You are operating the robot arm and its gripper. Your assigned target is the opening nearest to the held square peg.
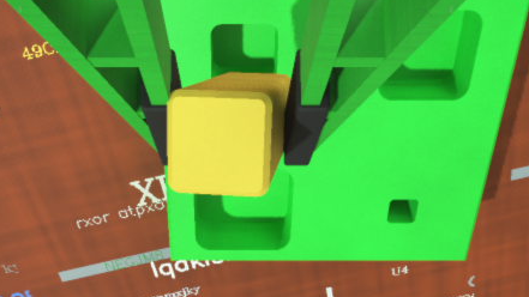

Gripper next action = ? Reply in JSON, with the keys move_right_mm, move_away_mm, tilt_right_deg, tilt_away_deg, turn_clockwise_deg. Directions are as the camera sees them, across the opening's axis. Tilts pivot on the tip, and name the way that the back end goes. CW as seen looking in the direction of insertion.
{"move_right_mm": -2.8, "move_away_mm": 0.2, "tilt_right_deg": 7, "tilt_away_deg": 19, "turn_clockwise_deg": 0}
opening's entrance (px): (244, 57)
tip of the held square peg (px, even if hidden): (256, 108)
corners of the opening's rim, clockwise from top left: (210, 24), (278, 24), (276, 88), (211, 88)
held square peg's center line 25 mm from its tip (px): (244, 119)
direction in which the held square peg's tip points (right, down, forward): [0.14, -0.27, 0.95]
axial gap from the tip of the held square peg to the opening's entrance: 39.5 mm
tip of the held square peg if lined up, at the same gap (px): (245, 109)
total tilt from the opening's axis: 20.3 degrees
